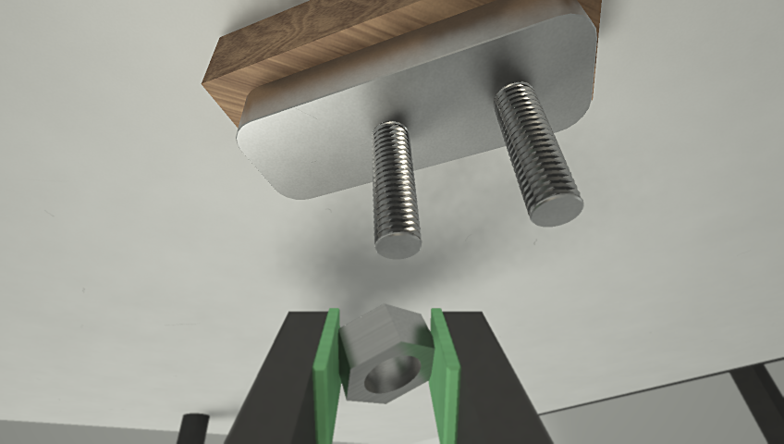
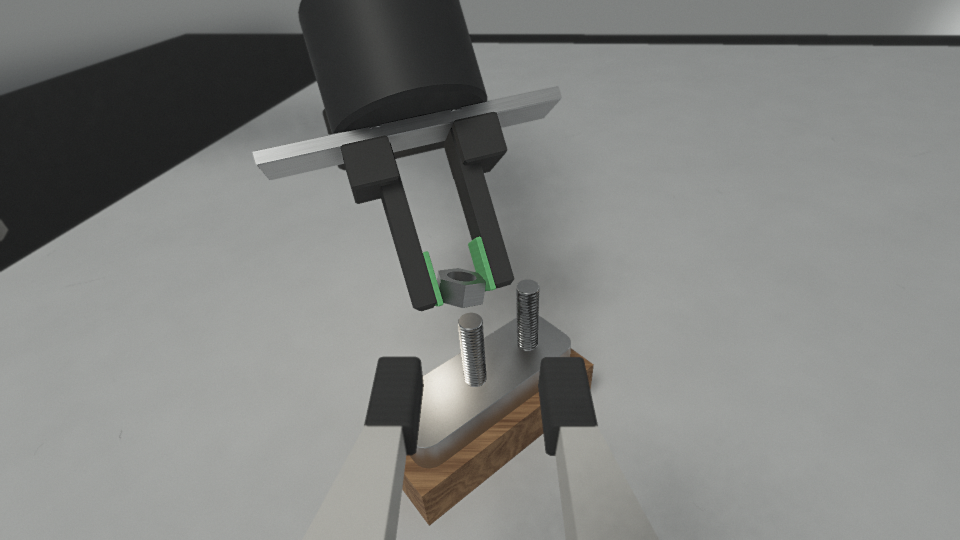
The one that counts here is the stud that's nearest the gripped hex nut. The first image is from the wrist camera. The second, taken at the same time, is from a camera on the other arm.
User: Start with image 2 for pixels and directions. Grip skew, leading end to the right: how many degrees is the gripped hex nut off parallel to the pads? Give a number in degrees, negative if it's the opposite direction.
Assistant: -19

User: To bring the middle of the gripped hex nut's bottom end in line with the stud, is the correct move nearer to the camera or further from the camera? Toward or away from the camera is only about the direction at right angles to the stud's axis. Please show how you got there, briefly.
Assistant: Image 2: leading end at (458, 298), stud at (470, 320)
Image 1: leading end at (377, 336), stud at (398, 247)
Let g be the gap along the axis, d the offset away from image 2's camera, and s the offset to the right in image 2
s ≈ -4.1 mm
In image 2 it looks 9.9 mm out along the axis: 0.73 g + 0.68 d + 0.01 s = 9.9
In image 1 it looks 19.7 mm out along the axis: 0.84 g - 0.51 d + 0.18 s = 19.7
Solving: g = 20.1 mm, d = -7.0 mm
So: Further

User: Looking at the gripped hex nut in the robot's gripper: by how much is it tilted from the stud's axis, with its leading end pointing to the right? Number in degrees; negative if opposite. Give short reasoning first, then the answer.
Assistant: Leading end at (458, 298)
10 mm back along its center line: (461, 276)
If it were straight, that would be at (456, 280)
The difference has a component of 5.1 px to the right
At about 2.37 px/mm, that's 5.1 / 2.37 = 2.2 mm
Its rear end leans asin(2.2 / 10) = 13° that way, so its leading end points to the left
So: -13

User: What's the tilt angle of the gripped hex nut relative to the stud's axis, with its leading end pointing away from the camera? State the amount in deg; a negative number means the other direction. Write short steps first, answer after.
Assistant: If it were straight, the gripped hex nut would be seen about 50° from end-on
It's seen about 69° from end-on
Its rear end leans 69 - 50 = 19° further from the camera, so its leading end points nearer to the camera
So: -19

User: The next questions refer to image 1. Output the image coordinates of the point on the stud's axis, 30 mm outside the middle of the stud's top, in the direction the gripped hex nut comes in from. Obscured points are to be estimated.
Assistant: (407, 372)

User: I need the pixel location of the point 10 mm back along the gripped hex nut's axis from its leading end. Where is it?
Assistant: (392, 374)

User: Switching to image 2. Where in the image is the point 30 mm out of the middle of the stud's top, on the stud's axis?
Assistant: (465, 269)

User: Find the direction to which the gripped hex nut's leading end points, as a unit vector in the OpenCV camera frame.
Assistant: [-0.13, 0.94, 0.31]

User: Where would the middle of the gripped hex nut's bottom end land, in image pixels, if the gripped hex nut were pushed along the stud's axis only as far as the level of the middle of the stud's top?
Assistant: (462, 331)

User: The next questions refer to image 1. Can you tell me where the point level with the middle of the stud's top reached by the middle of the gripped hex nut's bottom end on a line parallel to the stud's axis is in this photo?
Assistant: (375, 260)

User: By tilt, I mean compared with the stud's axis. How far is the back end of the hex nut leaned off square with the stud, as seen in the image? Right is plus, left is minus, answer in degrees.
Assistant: 17°

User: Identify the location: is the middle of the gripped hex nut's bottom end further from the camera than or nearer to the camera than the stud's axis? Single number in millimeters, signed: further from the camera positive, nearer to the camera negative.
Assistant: 5.5

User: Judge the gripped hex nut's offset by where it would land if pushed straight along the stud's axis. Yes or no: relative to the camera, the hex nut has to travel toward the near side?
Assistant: Yes
